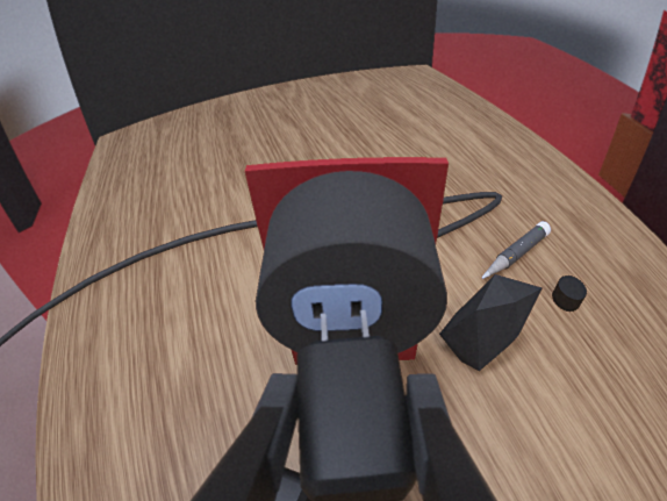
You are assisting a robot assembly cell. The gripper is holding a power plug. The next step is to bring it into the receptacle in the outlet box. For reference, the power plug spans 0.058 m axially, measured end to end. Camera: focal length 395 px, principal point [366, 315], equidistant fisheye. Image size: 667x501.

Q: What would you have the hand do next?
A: Swing the power plug's rear end 3.1° to the left, pivoting on its tip. Move the power plug 2.1 mm to the left. Then push it straight in.
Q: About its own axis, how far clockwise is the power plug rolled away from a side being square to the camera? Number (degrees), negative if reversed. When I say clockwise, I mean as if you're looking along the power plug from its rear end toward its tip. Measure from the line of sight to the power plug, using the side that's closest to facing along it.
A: 0.4
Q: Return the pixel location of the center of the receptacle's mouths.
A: [337, 309]
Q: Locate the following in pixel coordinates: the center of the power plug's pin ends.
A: [343, 317]
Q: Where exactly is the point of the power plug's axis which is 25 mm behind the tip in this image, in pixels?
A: [349, 385]
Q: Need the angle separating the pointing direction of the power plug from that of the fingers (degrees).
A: 33.7
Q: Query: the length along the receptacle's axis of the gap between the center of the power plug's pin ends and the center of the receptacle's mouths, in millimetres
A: 2.9
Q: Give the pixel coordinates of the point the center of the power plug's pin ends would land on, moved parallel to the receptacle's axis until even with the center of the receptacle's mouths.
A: [343, 310]
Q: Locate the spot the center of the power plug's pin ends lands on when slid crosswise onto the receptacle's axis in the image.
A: [337, 316]
